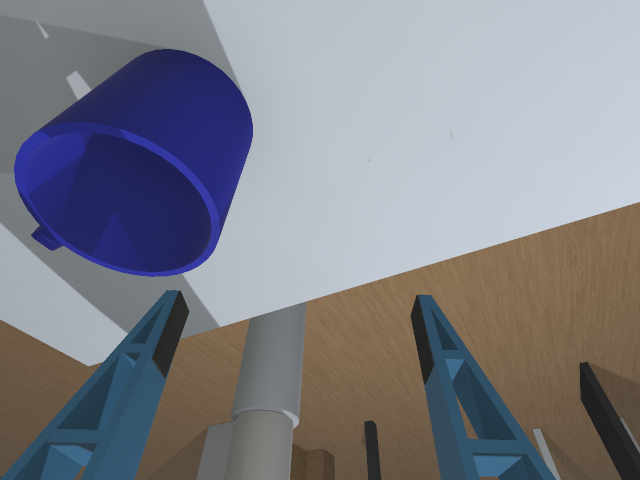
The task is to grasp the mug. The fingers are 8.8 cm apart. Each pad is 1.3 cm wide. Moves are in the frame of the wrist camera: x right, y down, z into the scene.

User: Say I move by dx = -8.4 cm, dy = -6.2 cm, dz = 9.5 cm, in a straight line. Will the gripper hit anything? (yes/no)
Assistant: yes

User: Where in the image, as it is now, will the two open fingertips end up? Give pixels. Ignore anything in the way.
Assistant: (113, 182) and (246, 184)

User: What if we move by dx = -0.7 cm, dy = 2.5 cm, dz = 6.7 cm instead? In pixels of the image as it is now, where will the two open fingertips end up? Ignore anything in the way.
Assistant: (216, 323) and (369, 326)

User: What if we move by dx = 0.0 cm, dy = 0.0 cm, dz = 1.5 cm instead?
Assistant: (198, 295) and (404, 299)

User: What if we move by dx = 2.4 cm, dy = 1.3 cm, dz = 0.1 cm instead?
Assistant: (247, 333) and (474, 338)

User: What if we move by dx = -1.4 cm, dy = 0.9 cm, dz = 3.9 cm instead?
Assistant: (188, 306) and (365, 309)
